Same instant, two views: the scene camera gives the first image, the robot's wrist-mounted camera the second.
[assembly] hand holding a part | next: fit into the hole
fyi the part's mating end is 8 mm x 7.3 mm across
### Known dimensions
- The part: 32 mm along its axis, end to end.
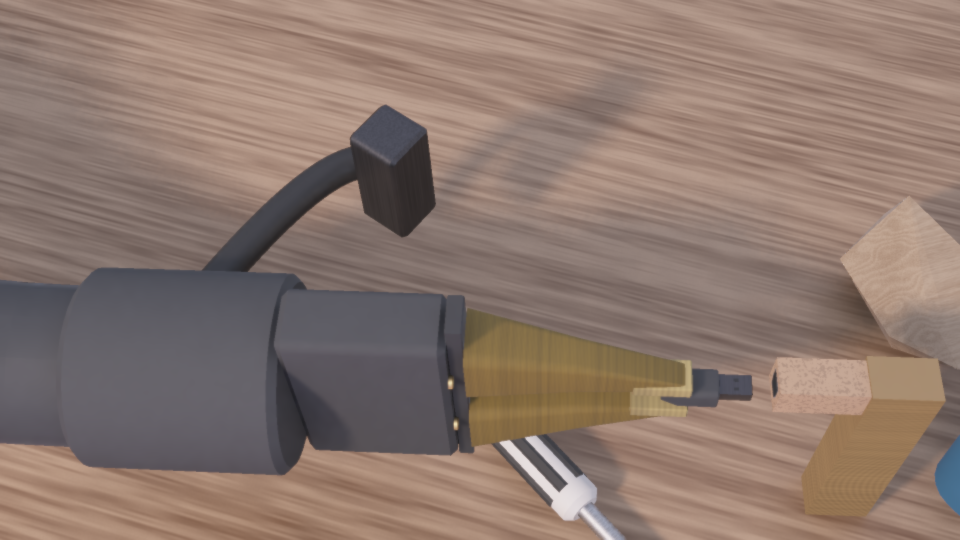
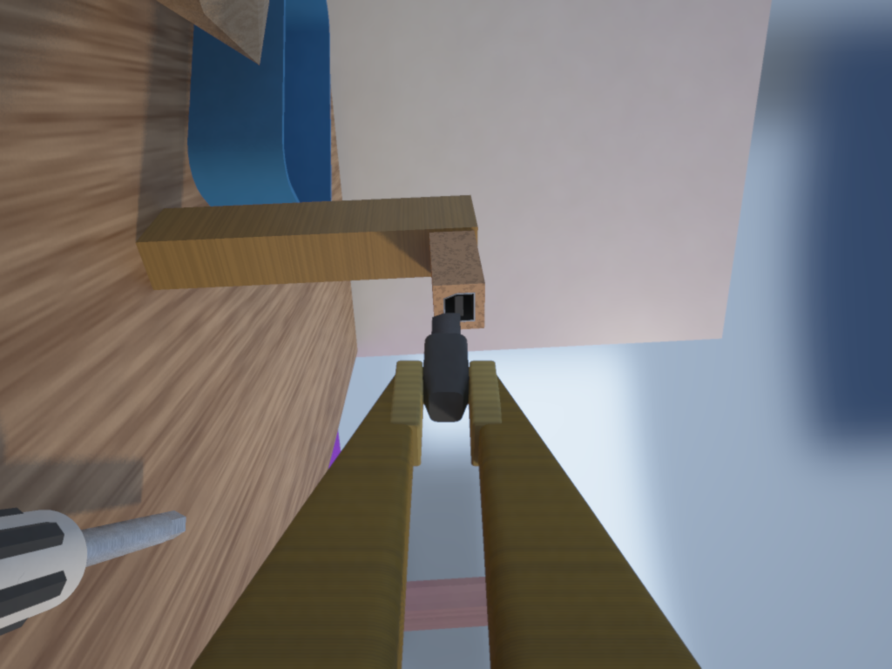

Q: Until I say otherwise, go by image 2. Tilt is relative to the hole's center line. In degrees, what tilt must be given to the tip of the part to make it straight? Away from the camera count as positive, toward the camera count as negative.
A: -2°
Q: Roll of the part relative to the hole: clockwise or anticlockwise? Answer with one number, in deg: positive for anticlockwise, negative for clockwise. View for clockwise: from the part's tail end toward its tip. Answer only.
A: -1
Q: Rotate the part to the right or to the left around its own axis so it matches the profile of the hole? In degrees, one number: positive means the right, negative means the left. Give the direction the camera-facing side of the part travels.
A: -1
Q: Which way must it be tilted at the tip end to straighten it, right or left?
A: left
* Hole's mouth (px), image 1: (774, 384)
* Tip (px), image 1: (750, 389)
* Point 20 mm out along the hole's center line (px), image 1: (719, 382)
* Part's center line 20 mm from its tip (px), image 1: (695, 387)
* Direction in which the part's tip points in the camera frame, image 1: [1.00, 0.03, -0.07]
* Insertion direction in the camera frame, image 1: [1.00, 0.04, -0.01]
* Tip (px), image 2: (445, 325)
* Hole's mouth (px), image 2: (459, 307)
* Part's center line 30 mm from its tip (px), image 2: (445, 400)
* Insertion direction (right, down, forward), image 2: [-0.05, -0.59, 0.81]
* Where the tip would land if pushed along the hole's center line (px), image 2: (444, 309)
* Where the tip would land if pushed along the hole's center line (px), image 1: (772, 390)
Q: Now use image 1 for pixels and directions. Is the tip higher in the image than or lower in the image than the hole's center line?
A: Lower
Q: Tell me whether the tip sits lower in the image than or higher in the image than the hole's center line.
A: Lower
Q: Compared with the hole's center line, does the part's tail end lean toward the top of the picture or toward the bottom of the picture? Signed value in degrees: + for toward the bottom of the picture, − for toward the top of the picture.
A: 0
